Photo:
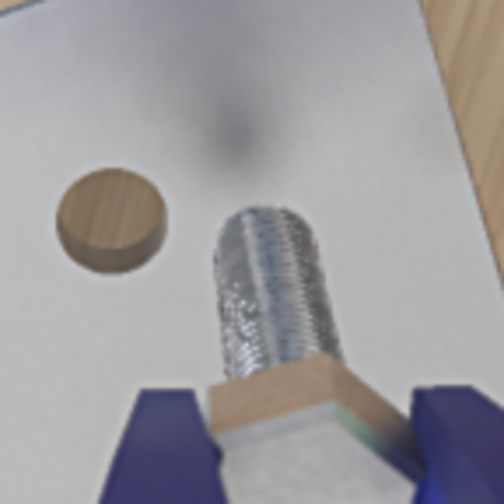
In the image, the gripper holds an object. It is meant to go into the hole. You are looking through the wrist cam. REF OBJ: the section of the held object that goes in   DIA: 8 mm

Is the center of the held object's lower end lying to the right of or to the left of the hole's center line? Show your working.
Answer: Tip at x=265, y=250, hole at x=112, y=222
Gap along the axis ≈ 13.1 mm
Pushed straight in, it lands at x=250, y=193
Its miss has a component of 141.5 px to the right
Scale that way ≈ 12.28 px/mm
Offset = 141.5 / 12.28 = 11.5 mm
Answer: Right

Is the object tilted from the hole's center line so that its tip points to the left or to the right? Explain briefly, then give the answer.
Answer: Tip at x=265, y=250
30 mm back along its center line: x=294, y=433
If it were straight, that would be at x=309, y=422
The difference has a component of 16.7 px to the left
At about 16.44 px/mm, that's 16.7 / 16.44 = 1.0 mm
Its back end leans asin(1.0 / 30) = 2° that way, so its tip points to the right
Answer: Right

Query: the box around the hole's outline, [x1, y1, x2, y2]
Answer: [55, 168, 168, 274]

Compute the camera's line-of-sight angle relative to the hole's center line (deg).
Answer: 20

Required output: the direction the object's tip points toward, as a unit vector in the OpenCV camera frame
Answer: [0.07, -0.43, 0.90]
